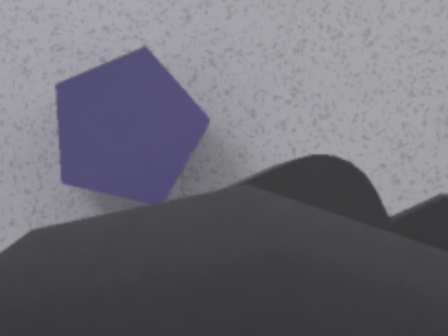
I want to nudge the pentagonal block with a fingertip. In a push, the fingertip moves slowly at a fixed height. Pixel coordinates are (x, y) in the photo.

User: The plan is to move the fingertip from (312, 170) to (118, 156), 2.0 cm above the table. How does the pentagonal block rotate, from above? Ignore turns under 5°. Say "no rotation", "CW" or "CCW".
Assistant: CW
